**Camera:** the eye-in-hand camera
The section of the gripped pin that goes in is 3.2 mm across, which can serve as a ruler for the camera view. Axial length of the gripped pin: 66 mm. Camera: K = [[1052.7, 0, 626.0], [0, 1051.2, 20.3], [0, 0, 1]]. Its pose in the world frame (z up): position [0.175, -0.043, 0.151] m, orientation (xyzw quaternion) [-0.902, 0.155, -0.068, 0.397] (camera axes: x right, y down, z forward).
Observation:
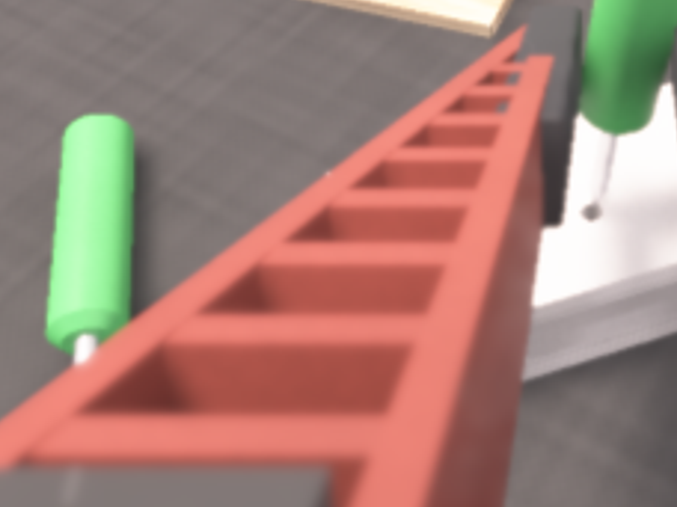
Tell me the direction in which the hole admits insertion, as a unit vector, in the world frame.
[0.00, 0.00, -1.00]

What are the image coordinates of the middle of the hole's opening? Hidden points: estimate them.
(591, 212)

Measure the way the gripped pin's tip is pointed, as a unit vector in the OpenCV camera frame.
[-0.16, 0.75, 0.65]

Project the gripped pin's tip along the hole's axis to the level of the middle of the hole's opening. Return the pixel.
(593, 207)

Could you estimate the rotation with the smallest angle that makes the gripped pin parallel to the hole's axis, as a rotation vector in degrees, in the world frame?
[-2, -9, 0]

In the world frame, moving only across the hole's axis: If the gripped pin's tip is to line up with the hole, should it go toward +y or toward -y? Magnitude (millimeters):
-y, 0.8 mm

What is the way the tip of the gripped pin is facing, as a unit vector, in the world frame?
[-0.16, 0.03, -0.99]

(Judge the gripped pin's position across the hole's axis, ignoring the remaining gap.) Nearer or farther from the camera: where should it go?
nearer

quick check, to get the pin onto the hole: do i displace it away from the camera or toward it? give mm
toward the camera, 1.0 mm

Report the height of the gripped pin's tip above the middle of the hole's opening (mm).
0.2 mm

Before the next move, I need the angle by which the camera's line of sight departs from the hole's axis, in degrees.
37°

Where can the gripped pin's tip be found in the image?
(593, 206)

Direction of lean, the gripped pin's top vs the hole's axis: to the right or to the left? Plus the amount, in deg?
right, 9°

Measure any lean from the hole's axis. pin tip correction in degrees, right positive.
9
